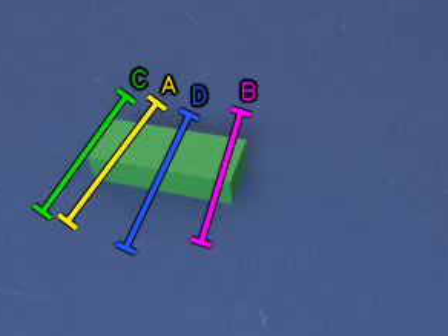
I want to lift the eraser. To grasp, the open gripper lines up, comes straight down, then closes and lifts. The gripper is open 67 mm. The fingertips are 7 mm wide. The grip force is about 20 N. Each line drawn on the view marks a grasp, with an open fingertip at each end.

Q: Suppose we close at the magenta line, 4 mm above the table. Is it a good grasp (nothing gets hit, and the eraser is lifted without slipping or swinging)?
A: Yes.
